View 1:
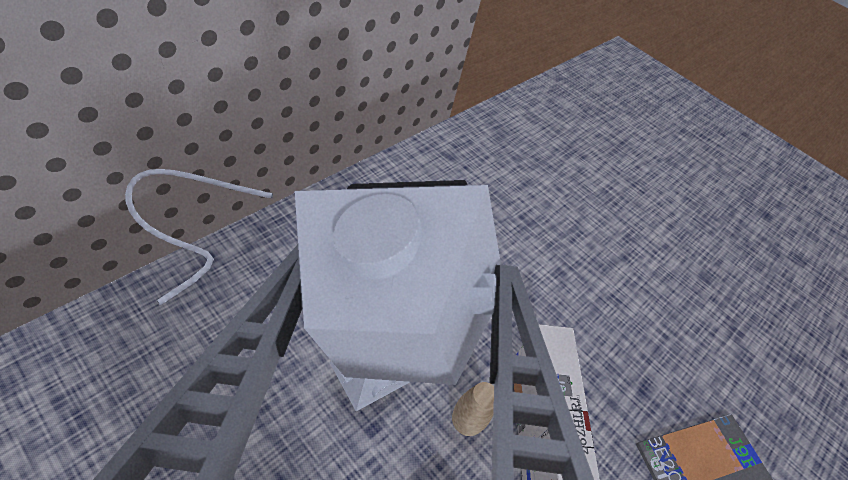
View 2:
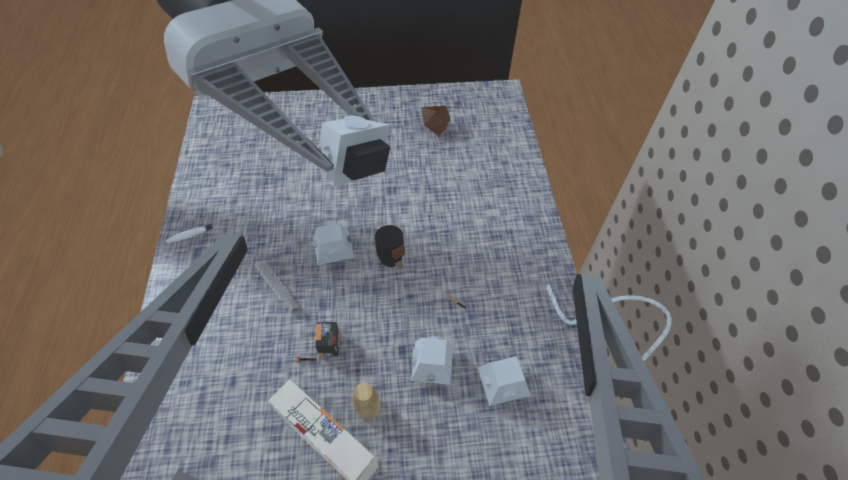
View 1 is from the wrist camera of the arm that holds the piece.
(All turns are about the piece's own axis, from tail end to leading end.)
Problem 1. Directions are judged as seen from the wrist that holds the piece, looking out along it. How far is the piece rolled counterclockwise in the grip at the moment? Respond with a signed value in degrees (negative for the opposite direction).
13
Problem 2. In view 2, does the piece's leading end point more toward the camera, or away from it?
toward
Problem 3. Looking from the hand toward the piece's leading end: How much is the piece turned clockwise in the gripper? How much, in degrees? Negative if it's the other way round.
-13
